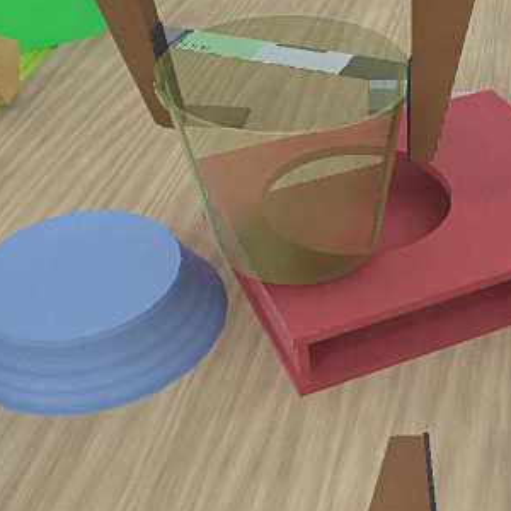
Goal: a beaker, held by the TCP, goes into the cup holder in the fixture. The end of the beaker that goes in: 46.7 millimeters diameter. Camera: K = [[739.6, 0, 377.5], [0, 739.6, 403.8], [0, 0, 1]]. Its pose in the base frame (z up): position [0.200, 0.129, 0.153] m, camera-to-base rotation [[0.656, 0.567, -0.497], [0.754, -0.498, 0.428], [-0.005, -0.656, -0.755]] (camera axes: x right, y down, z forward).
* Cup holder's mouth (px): (356, 195)
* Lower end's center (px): (297, 231)
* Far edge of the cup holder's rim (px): (350, 145)
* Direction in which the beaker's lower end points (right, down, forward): [-0.02, 0.65, 0.76]
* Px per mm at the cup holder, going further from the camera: 1.8
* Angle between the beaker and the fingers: 6.1°
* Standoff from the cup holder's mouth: 3.5 mm
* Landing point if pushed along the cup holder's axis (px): (298, 241)
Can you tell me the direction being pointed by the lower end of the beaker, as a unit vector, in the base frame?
[-0.02, -0.02, -1.00]
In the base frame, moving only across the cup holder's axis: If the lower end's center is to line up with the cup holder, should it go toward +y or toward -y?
+y
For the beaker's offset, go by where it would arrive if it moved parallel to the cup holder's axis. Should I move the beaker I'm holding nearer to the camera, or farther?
I should move it farther.
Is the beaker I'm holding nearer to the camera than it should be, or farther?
It's nearer than it should be.
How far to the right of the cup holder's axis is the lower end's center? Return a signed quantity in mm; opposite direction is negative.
-18.1
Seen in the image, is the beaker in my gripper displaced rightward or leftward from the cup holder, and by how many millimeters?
Leftward, 18.1 mm
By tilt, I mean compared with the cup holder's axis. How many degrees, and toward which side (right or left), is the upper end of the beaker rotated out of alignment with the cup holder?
1.7° to the right
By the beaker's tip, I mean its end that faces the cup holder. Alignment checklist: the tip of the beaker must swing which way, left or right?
right
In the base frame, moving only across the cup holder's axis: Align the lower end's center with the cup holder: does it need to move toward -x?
Yes
